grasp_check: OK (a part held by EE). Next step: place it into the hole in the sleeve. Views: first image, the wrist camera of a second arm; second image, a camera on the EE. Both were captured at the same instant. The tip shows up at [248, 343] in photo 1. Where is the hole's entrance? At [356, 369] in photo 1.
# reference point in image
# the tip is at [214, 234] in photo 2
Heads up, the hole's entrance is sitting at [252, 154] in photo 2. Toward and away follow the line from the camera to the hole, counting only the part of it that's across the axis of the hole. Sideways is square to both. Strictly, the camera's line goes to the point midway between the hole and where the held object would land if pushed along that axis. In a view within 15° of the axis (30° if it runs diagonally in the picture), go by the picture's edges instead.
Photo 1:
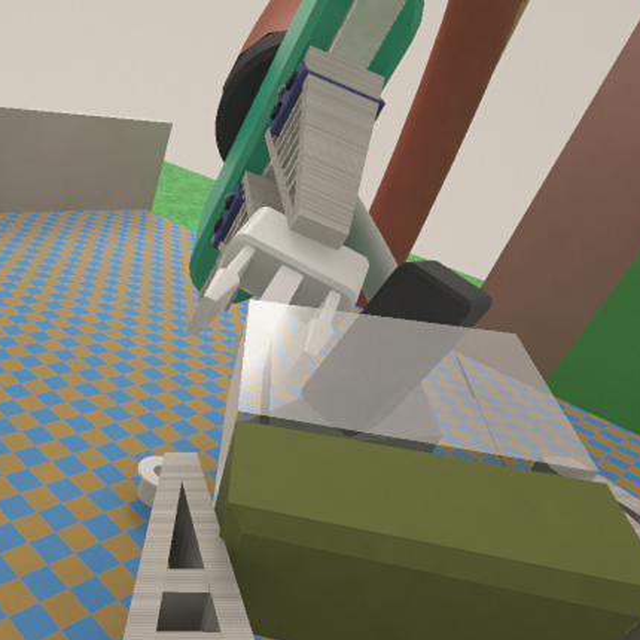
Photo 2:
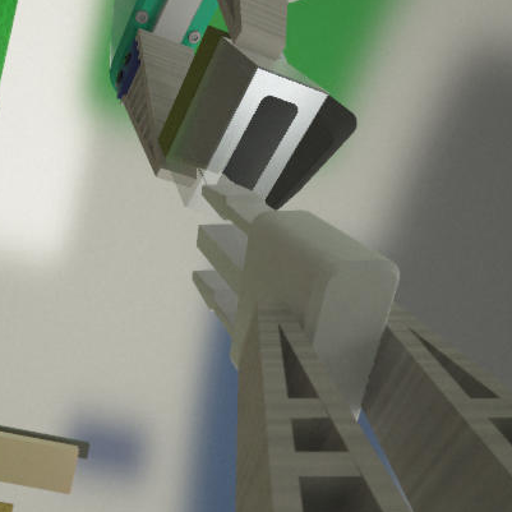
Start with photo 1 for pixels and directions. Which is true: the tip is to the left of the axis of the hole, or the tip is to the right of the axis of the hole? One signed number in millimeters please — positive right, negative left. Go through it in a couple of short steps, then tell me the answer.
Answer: Tip at [248, 343], hole at [356, 369]
Gap along the axis ≈ 13.7 mm
Pushed straight in, it lands at [244, 385]
Its miss has a component of 112.0 px left
Scale that way ≈ 7.18 px/mm
Offset = 112.0 / 7.18 = 15.6 mm
Answer: -15.6
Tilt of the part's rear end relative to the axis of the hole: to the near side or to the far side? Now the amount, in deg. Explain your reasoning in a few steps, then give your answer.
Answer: Tip at [248, 343]
30 mm back along its center line: [286, 281]
If it were straight, that would be at [255, 274]
The difference has a component of 8.6 px to the far side
At about 4.57 px/mm, that's 8.6 / 4.57 = 1.9 mm
Its rear end leans asin(1.9 / 30) = 4° that way, so its tip points to the near side
Answer: far side, 4°
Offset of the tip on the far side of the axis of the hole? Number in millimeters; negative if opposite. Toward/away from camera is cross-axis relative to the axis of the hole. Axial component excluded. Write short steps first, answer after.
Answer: Tip at [248, 343], hole at [356, 369]
Gap along the axis ≈ 13.7 mm
Pushed straight in, it lands at [244, 385]
Its miss has a component of 8.8 px to the far side
Scale that way ≈ 5.72 px/mm
Offset = 8.8 / 5.72 = 1.5 mm
Answer: +1.5
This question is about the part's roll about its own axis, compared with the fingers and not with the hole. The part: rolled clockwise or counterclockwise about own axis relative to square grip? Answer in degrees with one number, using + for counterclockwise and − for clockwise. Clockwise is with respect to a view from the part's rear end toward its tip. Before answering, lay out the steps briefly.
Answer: Across its tip, its midline runs from [194, 312] to [304, 374]
Square in the fingers, that would run from [194, 313] to [304, 374]
So it's rolled about 0°
Answer: 0
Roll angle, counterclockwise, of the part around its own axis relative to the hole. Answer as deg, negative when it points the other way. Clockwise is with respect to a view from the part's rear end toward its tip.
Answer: +17
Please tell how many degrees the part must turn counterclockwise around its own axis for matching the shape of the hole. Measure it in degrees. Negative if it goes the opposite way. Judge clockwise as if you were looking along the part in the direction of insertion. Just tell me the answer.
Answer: -17
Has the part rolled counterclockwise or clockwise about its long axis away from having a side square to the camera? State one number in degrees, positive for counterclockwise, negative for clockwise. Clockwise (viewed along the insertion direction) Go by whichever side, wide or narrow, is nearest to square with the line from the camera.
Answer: +2
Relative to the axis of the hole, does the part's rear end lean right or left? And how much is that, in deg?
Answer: right, 11°
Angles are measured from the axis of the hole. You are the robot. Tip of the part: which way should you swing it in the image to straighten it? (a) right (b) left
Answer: a
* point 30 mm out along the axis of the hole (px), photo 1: [342, 285]
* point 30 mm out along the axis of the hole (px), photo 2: [304, 222]
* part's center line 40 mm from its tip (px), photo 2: [305, 329]
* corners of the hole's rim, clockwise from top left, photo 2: [264, 92], [301, 106], [242, 207], [209, 197]
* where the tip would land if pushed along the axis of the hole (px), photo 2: [200, 203]
